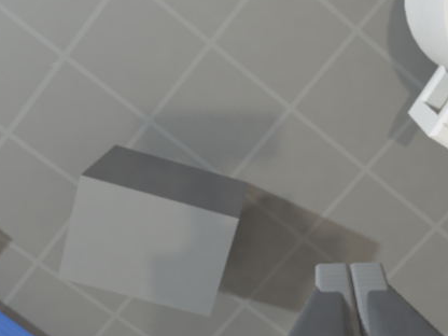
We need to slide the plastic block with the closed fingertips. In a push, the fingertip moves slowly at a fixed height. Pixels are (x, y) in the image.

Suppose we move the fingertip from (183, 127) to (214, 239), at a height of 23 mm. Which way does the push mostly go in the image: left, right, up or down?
down

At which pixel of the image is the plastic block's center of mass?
(160, 226)

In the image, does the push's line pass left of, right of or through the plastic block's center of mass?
Right of it

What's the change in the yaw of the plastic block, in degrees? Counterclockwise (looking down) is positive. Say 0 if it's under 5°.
-40
